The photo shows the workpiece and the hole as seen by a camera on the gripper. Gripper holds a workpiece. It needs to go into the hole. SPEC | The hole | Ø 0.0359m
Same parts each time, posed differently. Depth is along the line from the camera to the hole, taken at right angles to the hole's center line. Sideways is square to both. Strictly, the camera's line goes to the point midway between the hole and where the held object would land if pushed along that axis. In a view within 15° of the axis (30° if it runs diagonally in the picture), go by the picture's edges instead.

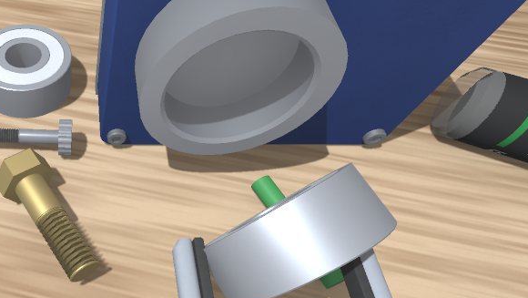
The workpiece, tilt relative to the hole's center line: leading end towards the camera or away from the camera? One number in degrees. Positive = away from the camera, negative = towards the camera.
-29
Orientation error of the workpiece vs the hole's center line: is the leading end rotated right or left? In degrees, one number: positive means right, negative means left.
-18
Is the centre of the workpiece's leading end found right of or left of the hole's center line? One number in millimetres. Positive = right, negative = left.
0.0
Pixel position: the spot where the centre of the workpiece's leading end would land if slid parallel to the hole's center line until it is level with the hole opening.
(236, 95)

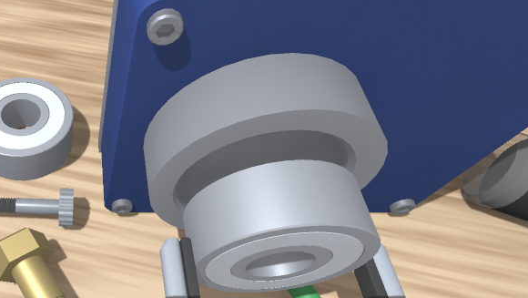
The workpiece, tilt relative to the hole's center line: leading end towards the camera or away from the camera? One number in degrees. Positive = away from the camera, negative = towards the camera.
0
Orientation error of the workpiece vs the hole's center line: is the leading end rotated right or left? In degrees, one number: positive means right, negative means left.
0
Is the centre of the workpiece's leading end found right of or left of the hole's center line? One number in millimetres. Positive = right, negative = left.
0.0
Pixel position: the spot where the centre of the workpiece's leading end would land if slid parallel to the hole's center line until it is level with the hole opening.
(258, 186)

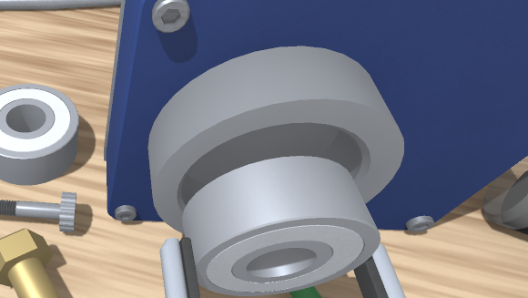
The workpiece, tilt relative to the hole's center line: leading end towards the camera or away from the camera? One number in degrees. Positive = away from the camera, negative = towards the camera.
-2
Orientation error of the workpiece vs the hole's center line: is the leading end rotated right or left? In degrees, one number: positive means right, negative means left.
-3
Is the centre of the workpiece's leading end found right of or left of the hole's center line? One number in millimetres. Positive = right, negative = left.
-2.0
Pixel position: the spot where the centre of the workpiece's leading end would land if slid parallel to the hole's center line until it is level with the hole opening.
(259, 198)

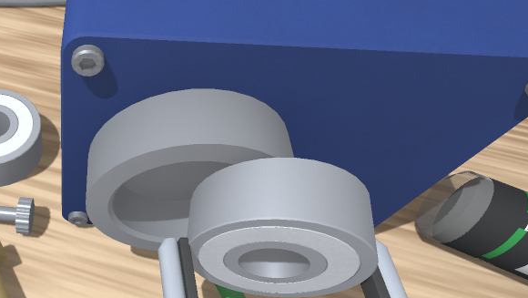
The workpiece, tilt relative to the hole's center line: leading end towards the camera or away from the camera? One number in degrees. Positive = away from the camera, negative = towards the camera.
4
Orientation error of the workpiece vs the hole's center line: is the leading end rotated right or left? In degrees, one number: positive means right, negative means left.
9
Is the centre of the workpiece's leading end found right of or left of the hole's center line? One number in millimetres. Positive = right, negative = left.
18.3
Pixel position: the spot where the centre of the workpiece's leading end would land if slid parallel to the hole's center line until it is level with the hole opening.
(270, 196)

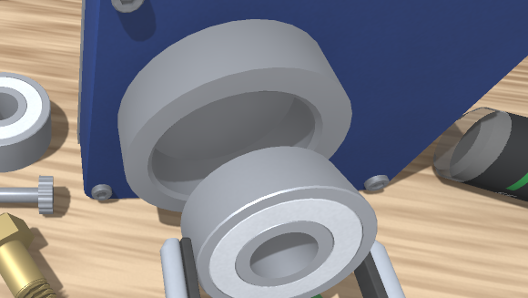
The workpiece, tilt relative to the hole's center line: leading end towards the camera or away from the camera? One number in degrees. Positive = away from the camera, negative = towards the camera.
16
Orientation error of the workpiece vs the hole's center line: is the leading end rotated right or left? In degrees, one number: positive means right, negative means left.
-8
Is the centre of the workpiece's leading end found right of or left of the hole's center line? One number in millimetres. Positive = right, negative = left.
1.7
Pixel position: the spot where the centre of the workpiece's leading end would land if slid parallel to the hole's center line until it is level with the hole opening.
(243, 170)

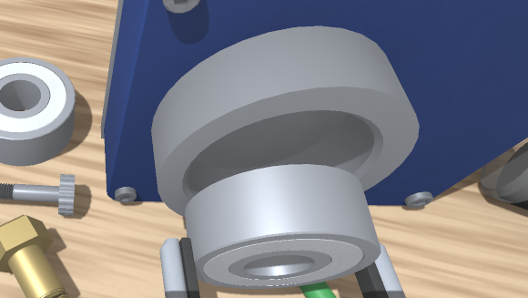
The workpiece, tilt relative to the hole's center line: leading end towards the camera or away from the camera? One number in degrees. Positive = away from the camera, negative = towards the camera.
-2
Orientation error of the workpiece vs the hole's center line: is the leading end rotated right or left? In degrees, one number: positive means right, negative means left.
3
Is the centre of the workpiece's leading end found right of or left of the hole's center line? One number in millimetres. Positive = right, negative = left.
-3.1
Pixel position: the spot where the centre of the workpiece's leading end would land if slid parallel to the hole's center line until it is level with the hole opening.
(262, 188)
